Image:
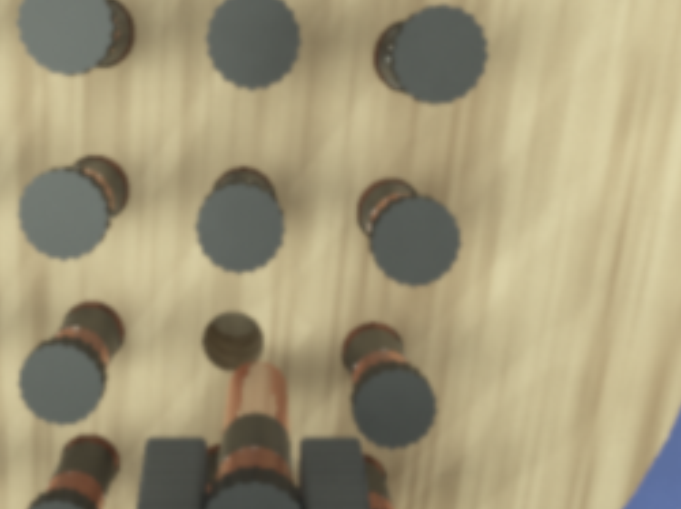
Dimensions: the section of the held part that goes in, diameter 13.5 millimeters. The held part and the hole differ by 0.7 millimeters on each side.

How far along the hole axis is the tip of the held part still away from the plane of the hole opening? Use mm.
Can't tell exactly from nearly end-on: probably 0 to 19 mm. A side view would settle it.
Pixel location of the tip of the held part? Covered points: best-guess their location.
[257, 388]
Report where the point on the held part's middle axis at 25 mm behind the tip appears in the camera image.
[256, 423]
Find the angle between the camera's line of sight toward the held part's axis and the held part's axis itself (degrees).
17
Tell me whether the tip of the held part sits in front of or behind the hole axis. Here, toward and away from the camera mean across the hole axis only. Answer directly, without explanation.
behind
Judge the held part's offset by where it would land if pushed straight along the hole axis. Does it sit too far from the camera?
Yes.
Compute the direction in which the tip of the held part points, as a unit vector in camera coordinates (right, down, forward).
[0.01, -0.33, 0.94]
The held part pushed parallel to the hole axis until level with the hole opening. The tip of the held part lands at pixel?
[257, 371]
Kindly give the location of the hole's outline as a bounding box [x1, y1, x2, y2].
[202, 311, 264, 372]
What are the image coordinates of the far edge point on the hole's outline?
[232, 372]
